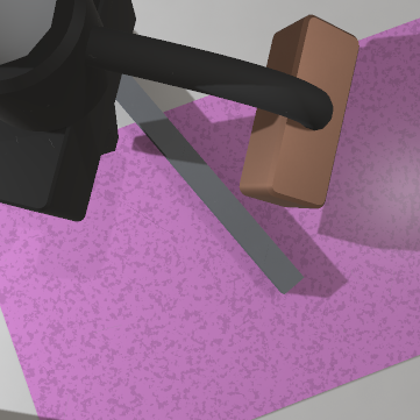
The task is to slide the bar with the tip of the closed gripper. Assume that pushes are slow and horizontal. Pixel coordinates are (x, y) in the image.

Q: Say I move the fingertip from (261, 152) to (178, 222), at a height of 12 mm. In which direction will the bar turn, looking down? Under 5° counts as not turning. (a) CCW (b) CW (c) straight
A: b
